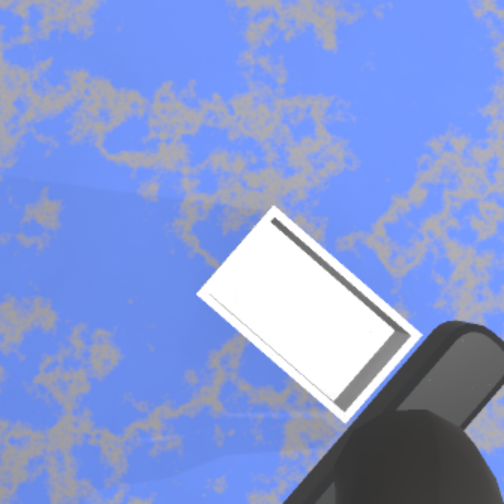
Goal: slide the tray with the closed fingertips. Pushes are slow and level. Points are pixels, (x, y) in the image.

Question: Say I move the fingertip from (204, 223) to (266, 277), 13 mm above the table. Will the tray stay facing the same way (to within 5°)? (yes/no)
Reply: yes
